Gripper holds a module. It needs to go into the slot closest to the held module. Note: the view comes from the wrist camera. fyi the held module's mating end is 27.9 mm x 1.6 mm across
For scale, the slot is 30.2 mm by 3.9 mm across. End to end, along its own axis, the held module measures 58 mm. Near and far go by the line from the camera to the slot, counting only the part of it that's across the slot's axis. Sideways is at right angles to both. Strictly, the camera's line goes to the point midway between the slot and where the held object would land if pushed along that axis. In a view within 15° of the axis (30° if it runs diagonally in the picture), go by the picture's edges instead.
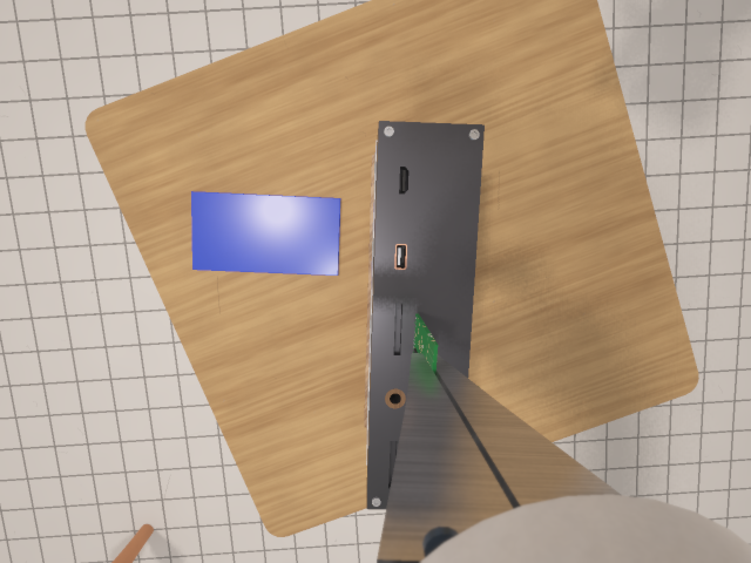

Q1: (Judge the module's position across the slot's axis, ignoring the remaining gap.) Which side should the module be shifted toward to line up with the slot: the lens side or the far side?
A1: the lens side

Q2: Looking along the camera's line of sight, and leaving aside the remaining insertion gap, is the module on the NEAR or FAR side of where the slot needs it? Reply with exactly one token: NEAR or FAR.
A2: FAR

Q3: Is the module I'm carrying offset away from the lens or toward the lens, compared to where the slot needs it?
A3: It's offset away from the lens.

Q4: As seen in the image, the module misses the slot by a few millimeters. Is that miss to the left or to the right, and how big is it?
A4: To the right, 7.1 mm

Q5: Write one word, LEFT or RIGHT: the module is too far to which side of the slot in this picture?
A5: RIGHT

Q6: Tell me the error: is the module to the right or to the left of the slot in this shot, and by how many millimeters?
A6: To the right, 7.1 millimeters
